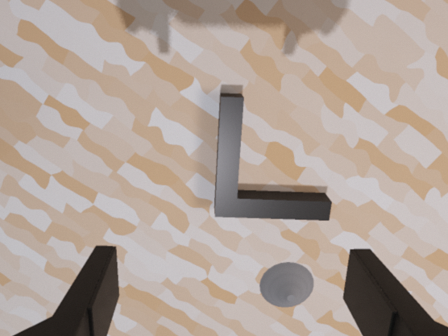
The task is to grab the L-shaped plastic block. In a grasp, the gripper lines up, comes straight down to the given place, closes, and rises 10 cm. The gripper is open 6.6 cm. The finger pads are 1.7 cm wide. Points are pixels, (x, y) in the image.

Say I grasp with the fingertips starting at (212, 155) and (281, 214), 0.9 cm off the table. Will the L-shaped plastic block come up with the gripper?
No
